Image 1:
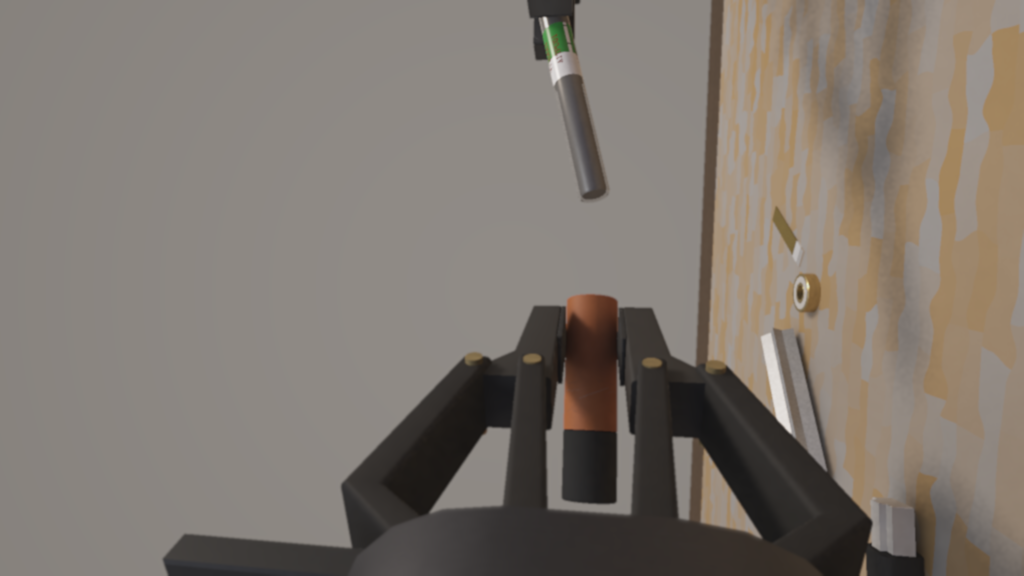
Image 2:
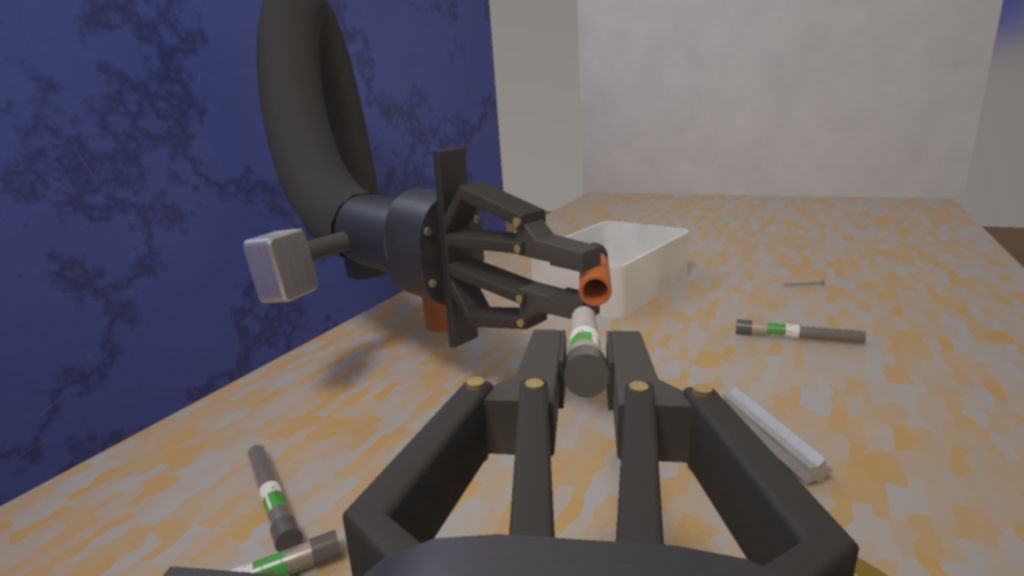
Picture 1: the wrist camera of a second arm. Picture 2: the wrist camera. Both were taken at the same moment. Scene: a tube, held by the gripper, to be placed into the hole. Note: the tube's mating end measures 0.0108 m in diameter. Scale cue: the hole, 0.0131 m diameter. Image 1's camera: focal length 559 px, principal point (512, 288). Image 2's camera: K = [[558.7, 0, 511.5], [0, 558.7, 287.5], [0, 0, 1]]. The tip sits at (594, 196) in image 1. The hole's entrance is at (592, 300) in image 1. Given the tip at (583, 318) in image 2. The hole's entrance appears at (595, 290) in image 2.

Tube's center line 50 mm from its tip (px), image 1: (566, 73)
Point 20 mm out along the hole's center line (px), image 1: (593, 243)
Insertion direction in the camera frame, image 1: [-0.05, 0.96, -0.26]
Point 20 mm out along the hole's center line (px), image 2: (595, 305)
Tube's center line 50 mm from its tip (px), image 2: (584, 343)
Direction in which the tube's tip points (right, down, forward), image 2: [0.12, -0.13, 0.98]
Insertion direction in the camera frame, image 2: [0.13, -0.34, 0.93]
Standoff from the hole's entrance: 35.0 mm
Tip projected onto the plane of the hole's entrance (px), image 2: (584, 291)
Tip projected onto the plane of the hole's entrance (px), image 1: (592, 296)
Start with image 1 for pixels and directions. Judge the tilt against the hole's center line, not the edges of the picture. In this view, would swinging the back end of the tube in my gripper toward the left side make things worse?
Yes
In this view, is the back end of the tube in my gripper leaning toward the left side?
Yes
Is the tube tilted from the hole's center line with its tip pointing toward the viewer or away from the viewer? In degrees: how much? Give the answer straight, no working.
Toward, 1°
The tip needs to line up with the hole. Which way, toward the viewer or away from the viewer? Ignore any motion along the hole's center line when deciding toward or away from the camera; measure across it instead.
Away
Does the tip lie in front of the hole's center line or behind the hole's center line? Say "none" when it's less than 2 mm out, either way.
In front
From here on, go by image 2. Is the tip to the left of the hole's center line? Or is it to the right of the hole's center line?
Left
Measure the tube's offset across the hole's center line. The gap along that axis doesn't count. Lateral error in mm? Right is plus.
-5.6 mm
